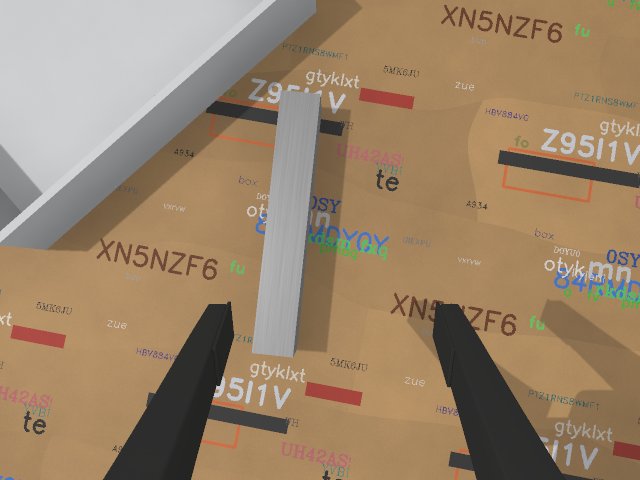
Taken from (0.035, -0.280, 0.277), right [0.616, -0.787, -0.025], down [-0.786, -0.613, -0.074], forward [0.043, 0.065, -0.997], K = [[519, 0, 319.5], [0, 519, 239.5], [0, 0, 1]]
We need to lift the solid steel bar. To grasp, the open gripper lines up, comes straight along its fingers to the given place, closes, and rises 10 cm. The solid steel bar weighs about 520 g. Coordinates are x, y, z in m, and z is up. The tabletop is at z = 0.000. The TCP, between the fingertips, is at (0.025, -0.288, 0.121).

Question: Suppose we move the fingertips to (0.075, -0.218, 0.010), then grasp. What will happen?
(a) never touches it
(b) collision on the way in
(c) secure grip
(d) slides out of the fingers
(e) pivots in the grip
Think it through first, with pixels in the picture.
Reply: Open fingertips: (229, 144) and (343, 143)
Their height above the table: 0.010 m
Way in: clear.
The fingers overlap it by 0.022 m from their tips.
Width at the pads: 0.020 m
Once gripped, the pads press on it head-on.
Weight: about 520 g
Center of mass: (289, 224)
The pads can hold that.
Answer: c
